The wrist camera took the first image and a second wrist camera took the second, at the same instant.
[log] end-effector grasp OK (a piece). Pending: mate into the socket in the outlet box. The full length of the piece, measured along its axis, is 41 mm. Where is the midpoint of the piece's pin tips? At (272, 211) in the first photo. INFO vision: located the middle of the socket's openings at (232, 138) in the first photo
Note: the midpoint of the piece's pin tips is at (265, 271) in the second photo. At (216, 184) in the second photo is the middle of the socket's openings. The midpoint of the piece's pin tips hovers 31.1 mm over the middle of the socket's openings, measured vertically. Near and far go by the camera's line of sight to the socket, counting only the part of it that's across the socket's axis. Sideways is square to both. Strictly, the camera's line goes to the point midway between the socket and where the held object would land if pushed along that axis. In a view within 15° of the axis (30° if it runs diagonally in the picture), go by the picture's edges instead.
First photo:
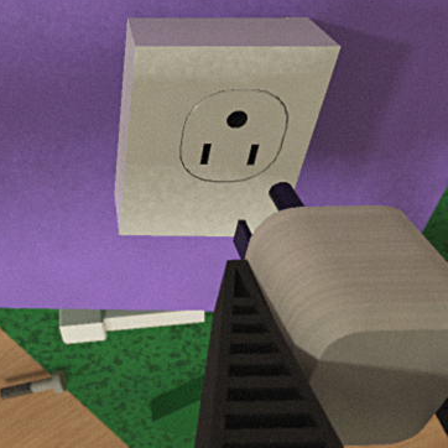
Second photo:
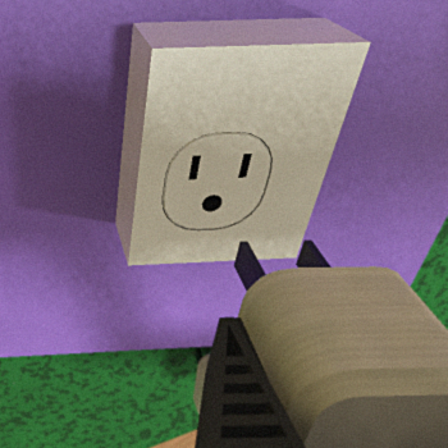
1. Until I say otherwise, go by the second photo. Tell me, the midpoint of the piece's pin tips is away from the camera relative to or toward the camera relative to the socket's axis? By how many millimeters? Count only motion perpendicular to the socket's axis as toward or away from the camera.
1 mm away
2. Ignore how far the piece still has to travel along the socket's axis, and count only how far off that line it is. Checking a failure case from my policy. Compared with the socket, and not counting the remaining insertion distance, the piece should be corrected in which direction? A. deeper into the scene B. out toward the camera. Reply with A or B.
B
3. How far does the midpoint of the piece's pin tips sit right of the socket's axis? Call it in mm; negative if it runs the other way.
-1
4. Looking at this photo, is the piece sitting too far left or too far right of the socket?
It's sitting too far left.
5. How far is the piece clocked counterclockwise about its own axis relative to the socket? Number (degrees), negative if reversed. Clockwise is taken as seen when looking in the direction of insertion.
0
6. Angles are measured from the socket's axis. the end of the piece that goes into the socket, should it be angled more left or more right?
left
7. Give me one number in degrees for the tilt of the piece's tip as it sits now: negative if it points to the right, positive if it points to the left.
-2°
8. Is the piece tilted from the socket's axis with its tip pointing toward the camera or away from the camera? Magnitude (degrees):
1° away
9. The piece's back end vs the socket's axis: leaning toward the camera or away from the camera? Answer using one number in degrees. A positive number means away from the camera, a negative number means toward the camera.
-1
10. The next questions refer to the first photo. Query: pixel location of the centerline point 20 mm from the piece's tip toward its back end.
(314, 284)
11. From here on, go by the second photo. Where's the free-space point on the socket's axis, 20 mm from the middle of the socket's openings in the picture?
(246, 231)
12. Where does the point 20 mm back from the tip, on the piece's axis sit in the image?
(307, 346)
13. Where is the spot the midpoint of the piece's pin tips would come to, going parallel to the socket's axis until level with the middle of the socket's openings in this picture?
(215, 189)
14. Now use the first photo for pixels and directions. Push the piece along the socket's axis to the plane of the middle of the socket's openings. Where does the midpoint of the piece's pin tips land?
(233, 133)
